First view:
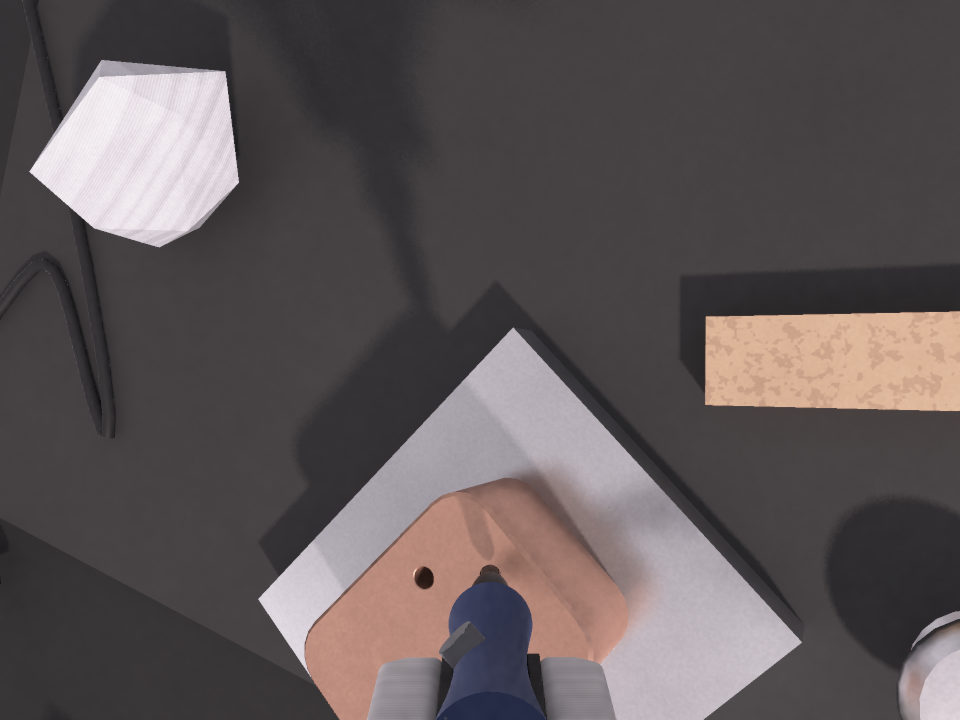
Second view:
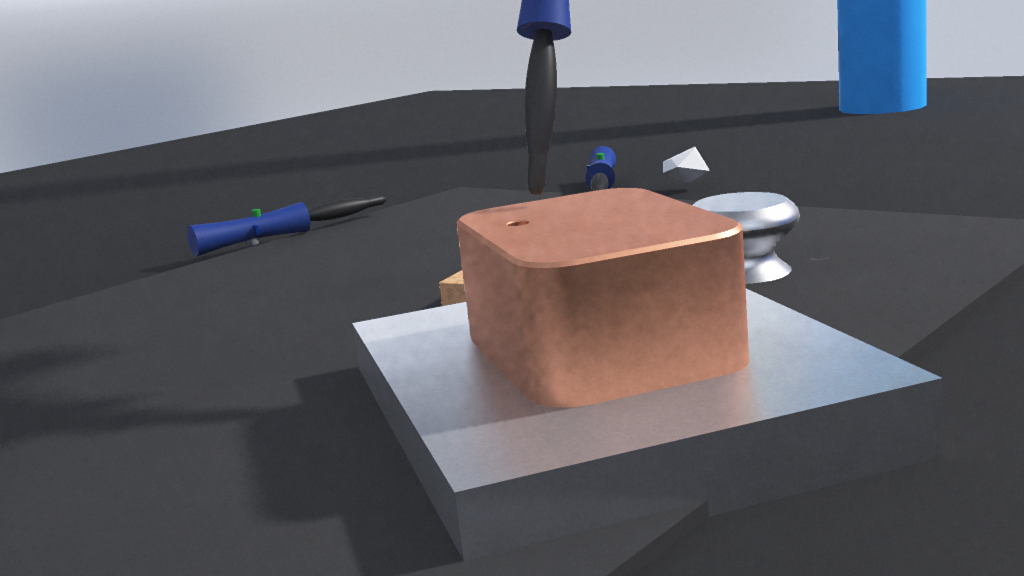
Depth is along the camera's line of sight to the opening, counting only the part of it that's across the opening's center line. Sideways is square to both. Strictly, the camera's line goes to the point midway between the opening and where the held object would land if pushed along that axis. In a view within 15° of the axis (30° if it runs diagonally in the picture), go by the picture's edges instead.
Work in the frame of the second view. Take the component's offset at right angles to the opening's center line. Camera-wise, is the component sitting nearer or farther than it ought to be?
farther
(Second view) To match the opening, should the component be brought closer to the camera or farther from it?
Closer
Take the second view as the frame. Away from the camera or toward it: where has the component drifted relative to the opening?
Away from it
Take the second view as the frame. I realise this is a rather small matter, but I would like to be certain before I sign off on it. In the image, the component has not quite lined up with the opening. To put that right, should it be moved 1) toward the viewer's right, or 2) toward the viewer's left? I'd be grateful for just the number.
2
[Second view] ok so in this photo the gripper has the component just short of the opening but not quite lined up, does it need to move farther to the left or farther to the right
farther to the left
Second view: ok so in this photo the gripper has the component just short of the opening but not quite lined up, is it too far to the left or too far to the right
too far to the right
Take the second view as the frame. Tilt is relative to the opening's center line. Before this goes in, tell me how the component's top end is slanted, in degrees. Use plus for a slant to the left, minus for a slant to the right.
-9°
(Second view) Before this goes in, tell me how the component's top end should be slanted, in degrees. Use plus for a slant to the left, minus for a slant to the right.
+9°
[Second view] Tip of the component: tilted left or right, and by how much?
Left by 9°
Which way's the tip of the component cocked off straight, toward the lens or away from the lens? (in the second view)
Toward
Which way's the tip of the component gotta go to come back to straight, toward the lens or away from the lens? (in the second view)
Away
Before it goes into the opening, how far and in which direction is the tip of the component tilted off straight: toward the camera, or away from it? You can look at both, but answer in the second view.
22° toward the camera
